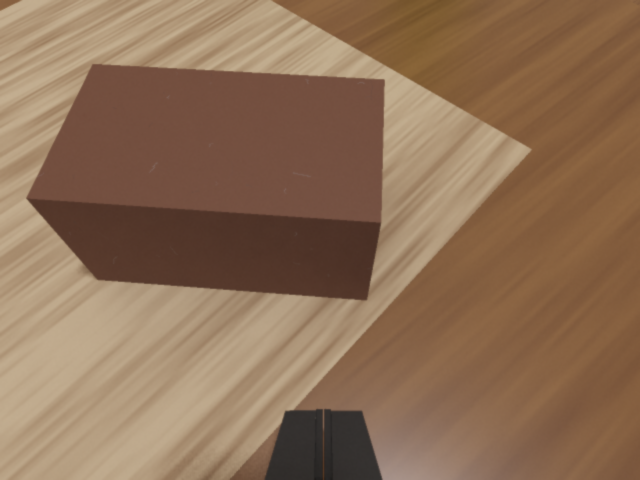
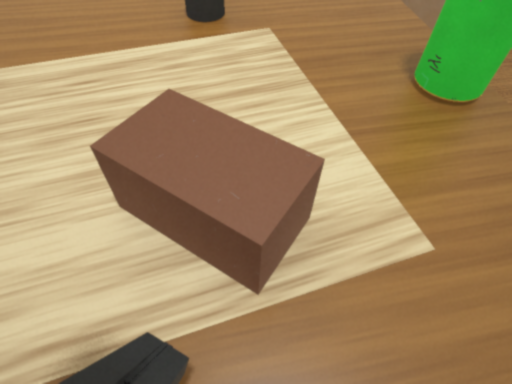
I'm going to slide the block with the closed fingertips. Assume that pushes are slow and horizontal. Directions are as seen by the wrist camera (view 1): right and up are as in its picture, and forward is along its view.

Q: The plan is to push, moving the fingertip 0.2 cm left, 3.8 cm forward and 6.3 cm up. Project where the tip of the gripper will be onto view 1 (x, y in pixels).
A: (316, 185)

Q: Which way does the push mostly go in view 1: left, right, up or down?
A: up

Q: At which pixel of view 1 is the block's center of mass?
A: (233, 185)

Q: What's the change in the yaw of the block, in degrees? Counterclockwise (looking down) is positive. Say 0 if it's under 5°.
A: 24
